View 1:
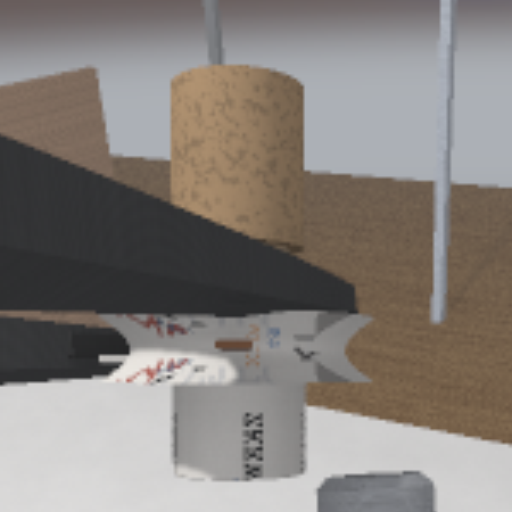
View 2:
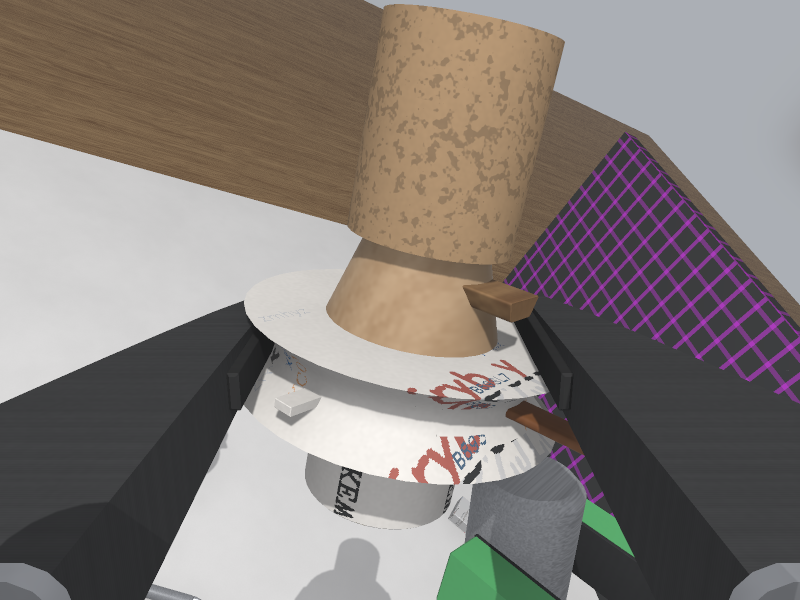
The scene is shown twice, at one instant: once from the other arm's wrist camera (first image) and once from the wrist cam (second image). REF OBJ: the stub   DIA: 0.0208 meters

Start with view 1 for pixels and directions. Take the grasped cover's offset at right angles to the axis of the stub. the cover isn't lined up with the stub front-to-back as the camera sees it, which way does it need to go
forward, toward the camera
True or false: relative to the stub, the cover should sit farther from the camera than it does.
False
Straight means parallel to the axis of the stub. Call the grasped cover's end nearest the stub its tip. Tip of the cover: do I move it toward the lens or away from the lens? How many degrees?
Toward the lens, 5°
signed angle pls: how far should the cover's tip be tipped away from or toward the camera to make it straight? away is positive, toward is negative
-5°
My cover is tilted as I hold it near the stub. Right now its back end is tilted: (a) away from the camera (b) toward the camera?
b
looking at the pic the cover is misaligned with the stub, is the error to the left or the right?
to the left
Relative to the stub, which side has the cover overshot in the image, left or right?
Left
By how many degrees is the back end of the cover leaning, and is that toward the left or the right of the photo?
3°, toward the right.
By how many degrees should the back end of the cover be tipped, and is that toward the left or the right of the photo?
3°, toward the left.
